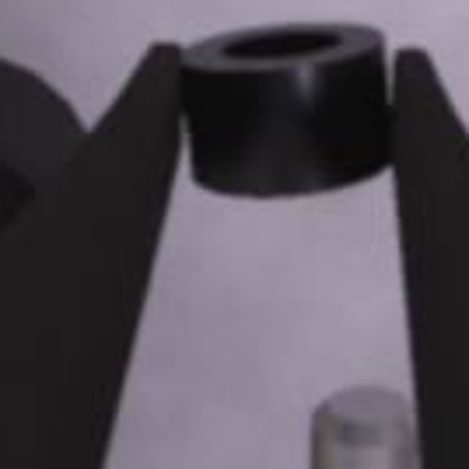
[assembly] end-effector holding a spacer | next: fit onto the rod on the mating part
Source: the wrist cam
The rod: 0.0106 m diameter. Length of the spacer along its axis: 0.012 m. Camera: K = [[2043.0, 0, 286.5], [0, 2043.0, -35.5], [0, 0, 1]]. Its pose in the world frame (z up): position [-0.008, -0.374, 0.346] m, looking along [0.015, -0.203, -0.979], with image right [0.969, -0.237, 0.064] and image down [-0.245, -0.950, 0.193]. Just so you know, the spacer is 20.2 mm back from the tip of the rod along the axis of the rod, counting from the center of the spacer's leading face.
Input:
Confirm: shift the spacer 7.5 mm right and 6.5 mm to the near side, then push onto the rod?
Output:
Not yet. Swing the spacer's back end 7 deg right and 5 deg to the near side, pivoting on its leading end. Then make that move, and push it straight on.
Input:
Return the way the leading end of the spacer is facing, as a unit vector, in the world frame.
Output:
[-0.14, -0.99, 0.02]
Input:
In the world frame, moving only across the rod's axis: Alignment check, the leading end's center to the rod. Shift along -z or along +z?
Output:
+z
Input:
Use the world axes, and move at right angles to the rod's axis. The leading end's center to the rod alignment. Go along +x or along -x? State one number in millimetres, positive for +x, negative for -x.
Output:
6.5
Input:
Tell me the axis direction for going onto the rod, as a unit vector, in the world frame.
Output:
[-0.25, -0.97, -0.08]
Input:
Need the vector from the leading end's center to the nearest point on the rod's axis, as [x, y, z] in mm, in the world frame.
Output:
[6.5, -2.3, 7.2]
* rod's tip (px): x=369, y=404
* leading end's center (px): x=293, y=168
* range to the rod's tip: 19.1 cm
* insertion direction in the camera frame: [-0.02, 0.96, 0.27]
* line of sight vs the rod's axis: 62 deg
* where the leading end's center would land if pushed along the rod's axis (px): x=289, y=368
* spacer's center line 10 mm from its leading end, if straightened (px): x=295, y=65
